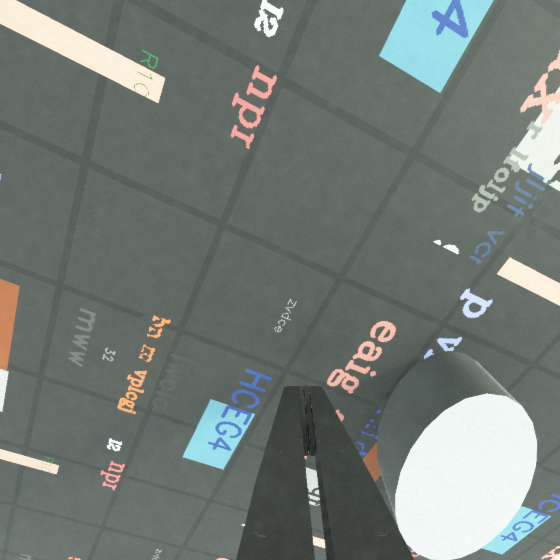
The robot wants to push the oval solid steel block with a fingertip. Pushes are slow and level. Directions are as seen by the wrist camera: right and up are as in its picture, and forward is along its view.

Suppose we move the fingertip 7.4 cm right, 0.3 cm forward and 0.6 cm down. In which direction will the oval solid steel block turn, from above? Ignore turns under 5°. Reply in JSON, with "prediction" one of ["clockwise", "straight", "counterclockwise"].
{"prediction": "clockwise"}
